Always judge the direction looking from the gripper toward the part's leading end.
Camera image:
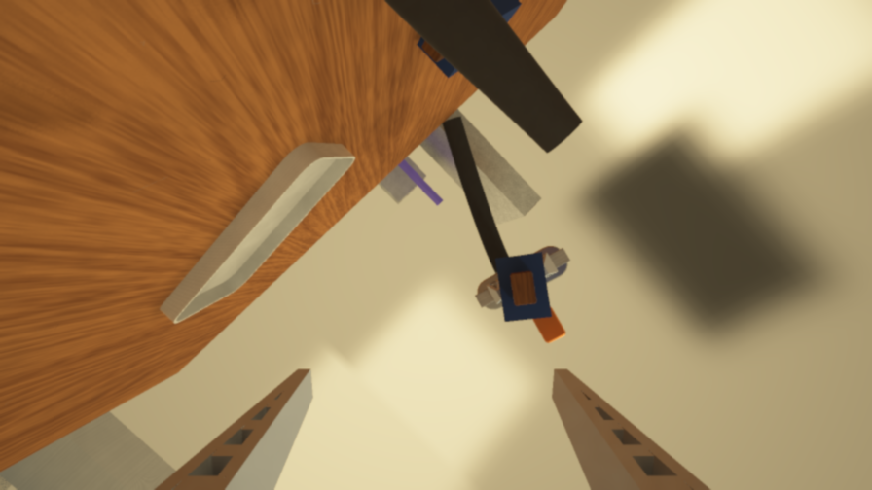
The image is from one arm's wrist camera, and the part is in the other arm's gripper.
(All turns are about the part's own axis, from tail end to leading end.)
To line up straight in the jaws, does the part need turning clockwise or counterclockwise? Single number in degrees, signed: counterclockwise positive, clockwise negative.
-21
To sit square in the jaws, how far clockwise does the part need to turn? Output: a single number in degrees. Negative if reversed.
21
